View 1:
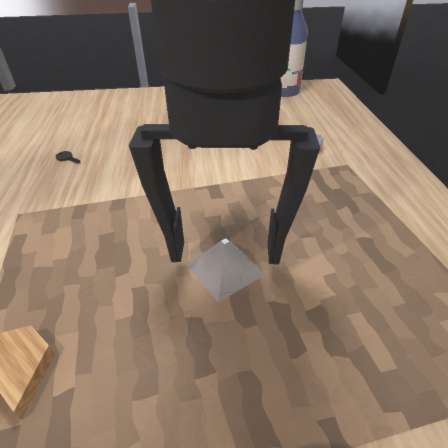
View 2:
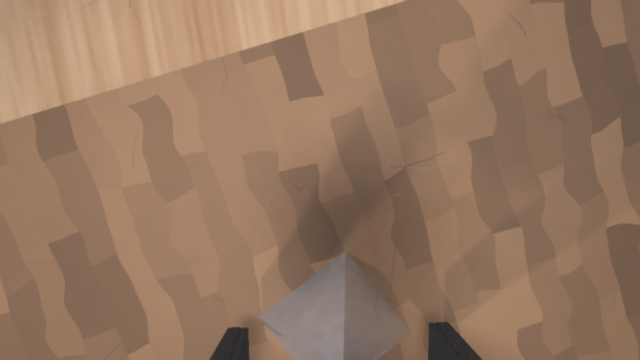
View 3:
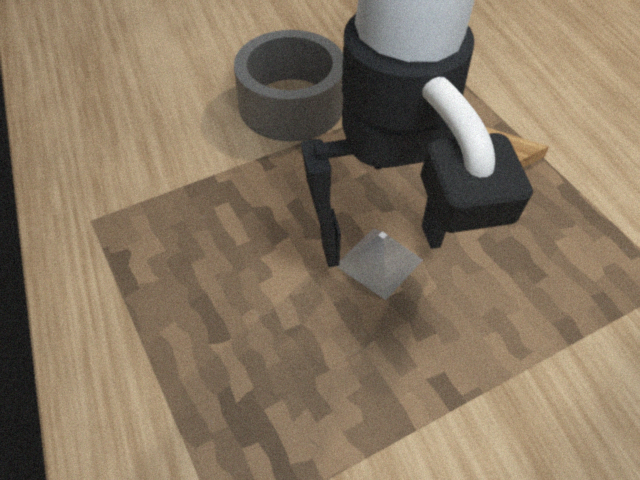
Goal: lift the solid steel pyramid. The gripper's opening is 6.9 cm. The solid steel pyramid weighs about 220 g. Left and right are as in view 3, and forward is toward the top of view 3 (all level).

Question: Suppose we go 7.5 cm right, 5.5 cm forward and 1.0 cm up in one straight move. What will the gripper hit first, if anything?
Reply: The solid steel pyramid
